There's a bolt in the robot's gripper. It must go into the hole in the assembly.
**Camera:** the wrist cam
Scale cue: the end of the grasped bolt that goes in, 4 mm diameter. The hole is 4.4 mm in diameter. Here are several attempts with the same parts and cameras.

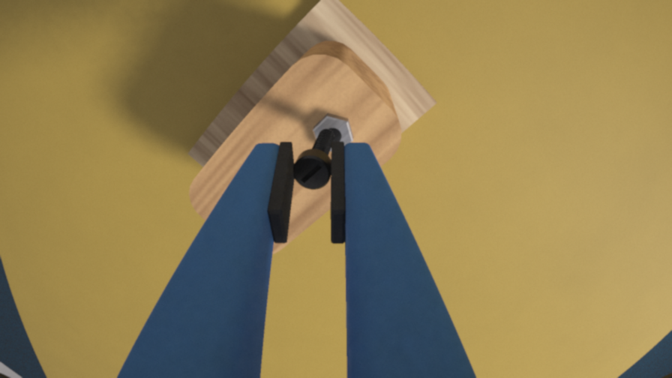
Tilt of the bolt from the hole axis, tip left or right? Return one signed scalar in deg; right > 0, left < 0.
4
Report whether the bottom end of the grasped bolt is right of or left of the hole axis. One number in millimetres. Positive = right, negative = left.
-1.5
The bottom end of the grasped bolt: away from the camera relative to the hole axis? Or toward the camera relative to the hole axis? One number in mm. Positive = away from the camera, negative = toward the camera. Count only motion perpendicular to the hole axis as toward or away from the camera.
-0.7
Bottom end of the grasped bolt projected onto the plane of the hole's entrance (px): (327, 132)

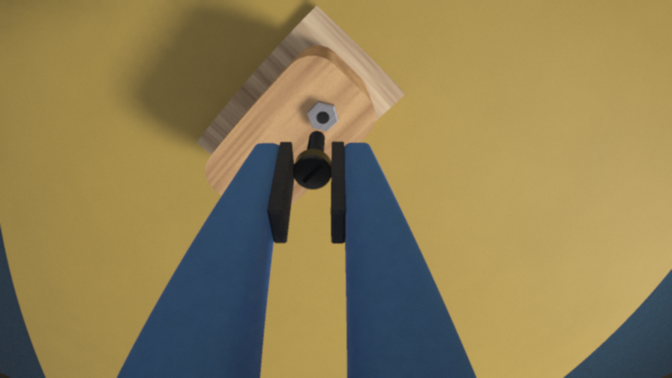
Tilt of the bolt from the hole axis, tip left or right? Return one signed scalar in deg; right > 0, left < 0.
0
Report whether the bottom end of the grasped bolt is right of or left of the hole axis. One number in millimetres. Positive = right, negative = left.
-0.9
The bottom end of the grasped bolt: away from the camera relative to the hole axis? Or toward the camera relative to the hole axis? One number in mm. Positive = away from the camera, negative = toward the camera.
-4.0
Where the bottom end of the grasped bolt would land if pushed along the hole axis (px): (321, 105)

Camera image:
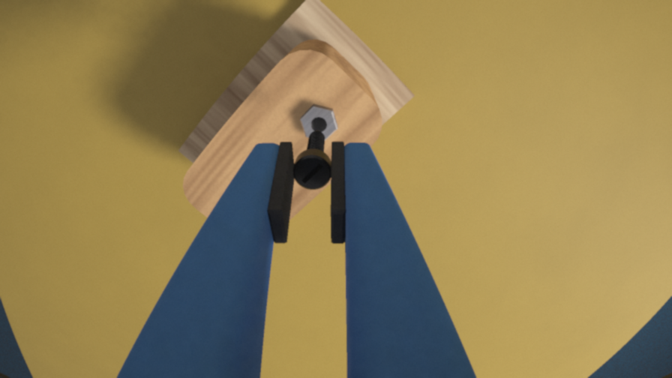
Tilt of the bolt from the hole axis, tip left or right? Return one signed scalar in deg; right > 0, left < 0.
0
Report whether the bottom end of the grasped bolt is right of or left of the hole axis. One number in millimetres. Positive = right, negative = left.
0.0
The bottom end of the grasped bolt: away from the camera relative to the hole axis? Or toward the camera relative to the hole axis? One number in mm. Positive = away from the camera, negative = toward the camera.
0.0
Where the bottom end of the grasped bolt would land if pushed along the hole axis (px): (318, 124)

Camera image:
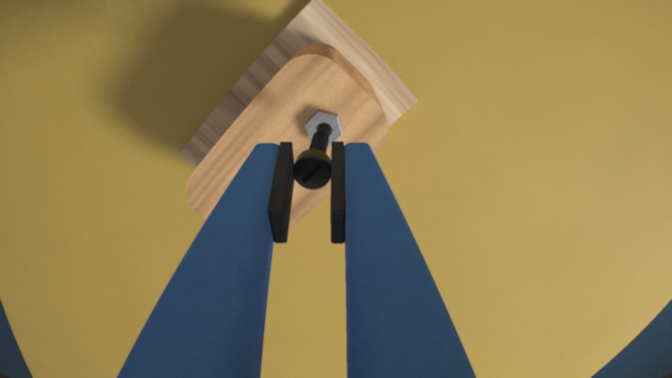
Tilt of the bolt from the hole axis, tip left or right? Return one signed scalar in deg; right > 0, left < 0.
3
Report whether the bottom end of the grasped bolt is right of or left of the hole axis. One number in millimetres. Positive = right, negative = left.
-0.6
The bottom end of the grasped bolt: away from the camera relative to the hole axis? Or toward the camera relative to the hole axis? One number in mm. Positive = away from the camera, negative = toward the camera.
-1.1
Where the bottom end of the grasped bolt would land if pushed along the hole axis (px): (322, 126)

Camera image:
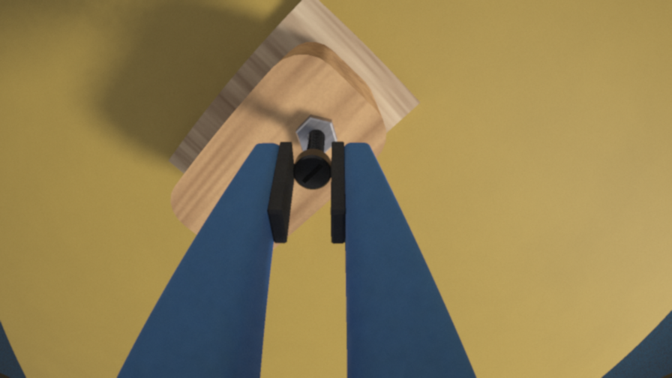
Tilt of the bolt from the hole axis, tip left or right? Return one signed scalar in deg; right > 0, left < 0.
0
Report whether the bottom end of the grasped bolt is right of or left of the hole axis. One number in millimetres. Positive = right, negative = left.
0.2
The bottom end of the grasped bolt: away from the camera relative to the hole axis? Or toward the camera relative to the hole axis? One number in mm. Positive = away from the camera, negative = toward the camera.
0.0
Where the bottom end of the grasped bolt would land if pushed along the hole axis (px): (317, 137)

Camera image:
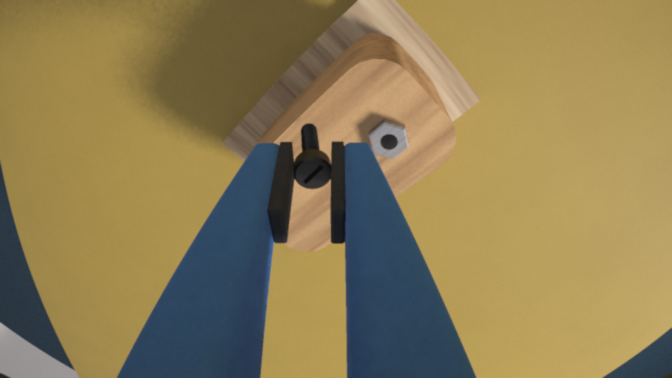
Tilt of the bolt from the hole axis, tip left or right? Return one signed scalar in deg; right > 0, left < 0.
-11
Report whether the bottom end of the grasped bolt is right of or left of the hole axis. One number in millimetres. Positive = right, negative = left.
-19.8
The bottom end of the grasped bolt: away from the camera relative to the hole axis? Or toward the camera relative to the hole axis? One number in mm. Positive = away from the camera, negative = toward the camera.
-0.9
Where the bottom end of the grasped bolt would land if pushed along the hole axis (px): (309, 128)

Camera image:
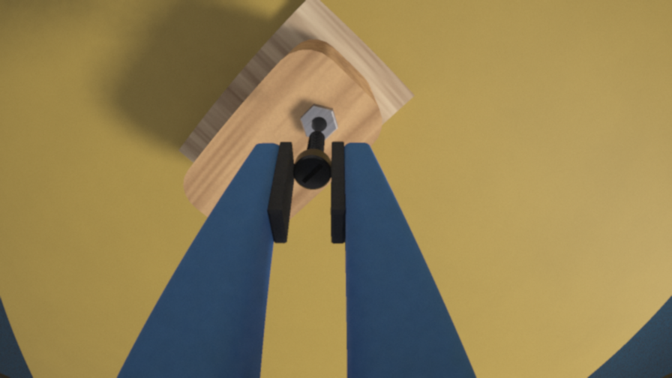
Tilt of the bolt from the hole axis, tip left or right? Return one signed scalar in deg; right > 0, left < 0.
0
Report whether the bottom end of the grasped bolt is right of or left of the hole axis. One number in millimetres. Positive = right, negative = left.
0.0
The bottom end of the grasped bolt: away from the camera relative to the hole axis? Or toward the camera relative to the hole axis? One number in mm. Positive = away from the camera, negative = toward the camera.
0.0
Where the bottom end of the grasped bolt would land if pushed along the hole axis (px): (318, 124)

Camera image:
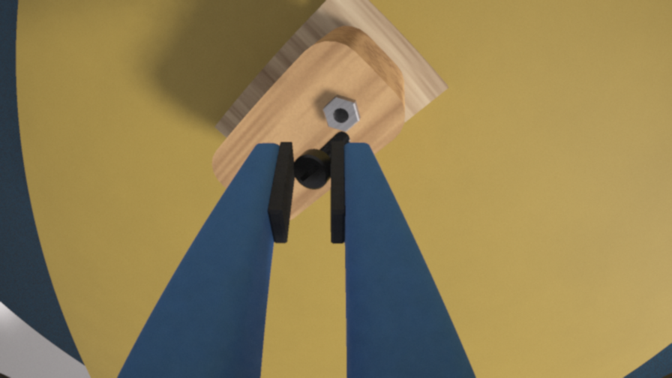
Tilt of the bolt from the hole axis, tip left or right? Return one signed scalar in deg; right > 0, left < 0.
11
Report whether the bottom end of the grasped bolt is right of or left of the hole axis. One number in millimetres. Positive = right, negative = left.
2.6
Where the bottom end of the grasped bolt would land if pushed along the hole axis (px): (349, 118)
